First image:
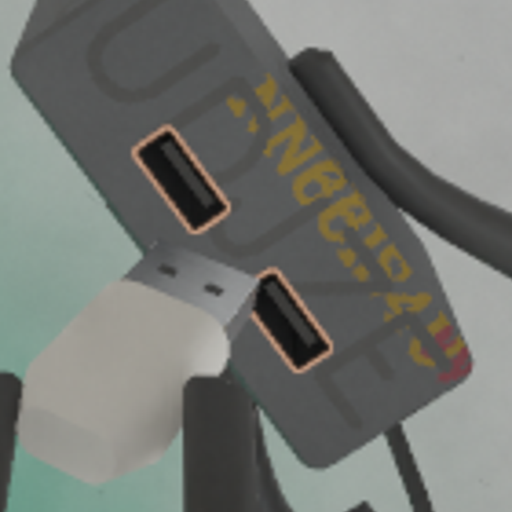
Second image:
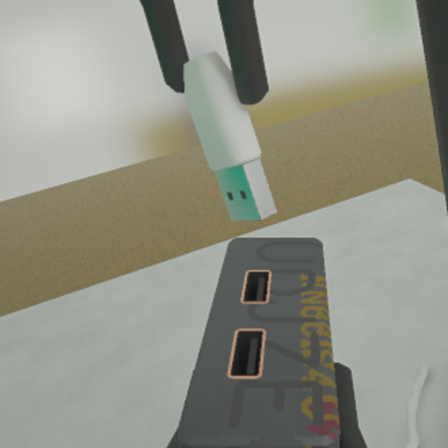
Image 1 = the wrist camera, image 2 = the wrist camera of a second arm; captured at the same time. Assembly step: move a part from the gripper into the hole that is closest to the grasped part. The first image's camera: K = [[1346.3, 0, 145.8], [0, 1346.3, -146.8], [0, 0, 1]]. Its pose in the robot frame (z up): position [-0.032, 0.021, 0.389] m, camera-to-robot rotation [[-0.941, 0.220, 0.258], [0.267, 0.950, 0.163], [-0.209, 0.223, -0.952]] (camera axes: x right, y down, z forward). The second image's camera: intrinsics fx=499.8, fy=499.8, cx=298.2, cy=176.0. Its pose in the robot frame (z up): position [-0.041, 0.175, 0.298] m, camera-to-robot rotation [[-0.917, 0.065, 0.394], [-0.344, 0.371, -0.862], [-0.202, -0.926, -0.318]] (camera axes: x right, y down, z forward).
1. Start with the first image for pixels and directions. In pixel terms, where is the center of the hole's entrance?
(181, 180)
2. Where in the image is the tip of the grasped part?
(205, 275)
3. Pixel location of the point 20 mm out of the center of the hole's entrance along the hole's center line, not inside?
(182, 250)
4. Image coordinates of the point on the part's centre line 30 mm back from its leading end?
(86, 419)
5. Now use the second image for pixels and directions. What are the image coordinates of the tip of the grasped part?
(253, 217)
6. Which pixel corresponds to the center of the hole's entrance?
(256, 286)
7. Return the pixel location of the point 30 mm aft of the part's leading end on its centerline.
(207, 79)
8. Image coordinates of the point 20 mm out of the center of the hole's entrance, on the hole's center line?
(254, 208)
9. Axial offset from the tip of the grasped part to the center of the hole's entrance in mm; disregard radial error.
19.7 mm
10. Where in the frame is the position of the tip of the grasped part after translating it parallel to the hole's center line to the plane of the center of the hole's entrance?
(256, 295)
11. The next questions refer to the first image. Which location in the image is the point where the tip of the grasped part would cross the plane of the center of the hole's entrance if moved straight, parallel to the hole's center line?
(201, 203)
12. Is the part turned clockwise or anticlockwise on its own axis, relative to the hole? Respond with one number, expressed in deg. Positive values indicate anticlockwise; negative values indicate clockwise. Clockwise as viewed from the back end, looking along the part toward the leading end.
42
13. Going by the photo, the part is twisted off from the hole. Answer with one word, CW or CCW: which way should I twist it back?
CW
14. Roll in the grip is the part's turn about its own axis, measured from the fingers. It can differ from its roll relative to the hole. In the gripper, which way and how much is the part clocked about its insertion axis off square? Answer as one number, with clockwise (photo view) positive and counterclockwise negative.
12°
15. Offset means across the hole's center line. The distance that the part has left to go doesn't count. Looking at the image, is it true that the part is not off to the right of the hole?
No
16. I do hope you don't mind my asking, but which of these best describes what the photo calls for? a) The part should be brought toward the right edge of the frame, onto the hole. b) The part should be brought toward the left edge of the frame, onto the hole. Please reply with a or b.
b
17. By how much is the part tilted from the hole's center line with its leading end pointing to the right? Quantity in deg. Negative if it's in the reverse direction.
22
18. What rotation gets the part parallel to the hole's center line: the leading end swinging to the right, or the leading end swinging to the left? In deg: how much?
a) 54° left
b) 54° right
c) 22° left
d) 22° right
c
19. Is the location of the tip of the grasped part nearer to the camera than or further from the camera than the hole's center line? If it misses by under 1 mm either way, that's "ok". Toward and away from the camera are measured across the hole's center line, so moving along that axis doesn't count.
further
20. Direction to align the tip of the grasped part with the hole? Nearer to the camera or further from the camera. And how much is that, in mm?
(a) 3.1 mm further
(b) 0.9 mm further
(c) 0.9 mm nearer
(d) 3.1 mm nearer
d
